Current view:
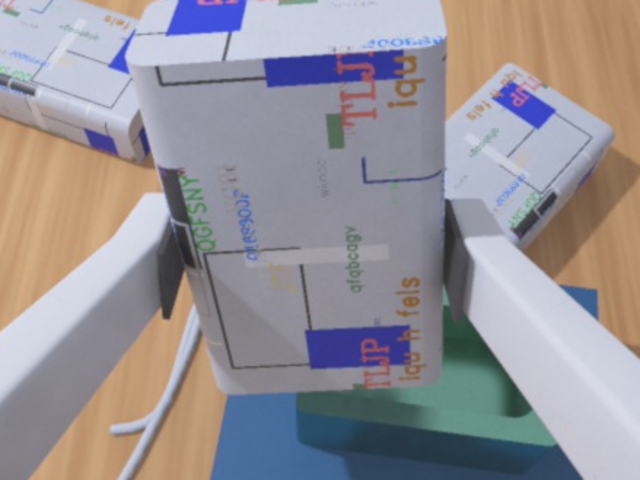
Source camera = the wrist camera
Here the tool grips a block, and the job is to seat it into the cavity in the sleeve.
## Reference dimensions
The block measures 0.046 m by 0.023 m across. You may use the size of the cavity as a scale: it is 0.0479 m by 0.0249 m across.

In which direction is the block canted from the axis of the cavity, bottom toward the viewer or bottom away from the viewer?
Toward
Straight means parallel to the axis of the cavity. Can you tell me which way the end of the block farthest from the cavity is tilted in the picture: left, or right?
Left
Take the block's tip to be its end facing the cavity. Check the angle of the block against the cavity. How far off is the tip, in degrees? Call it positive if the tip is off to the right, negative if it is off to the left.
+11°
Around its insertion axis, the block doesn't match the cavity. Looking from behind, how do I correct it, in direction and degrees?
Clockwise by 8°
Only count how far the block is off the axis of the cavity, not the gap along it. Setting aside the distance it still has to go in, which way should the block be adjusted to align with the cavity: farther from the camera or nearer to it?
Farther
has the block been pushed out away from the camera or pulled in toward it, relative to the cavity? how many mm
pulled in toward the camera, 9.5 mm
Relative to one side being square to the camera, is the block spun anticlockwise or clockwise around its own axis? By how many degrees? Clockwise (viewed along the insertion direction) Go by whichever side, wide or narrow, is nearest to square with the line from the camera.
Clockwise, 6°
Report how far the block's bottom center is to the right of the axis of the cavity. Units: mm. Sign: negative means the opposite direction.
-22.2
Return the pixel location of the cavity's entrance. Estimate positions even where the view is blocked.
(431, 353)
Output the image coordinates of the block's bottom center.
(328, 346)
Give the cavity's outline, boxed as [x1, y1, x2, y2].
[320, 290, 536, 420]
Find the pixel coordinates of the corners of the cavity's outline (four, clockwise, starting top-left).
(335, 290), (536, 317), (536, 420), (320, 391)
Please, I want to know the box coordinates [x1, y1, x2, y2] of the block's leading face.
[213, 301, 444, 396]
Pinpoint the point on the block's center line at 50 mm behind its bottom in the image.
(304, 150)
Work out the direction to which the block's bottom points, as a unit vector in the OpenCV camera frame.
[0.07, 0.76, 0.65]
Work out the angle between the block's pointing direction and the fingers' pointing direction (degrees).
78°
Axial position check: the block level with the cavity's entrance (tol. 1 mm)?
No
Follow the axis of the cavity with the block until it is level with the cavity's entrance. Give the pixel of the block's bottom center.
(327, 367)
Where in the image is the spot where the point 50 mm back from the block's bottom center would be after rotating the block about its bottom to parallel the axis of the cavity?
(337, 228)
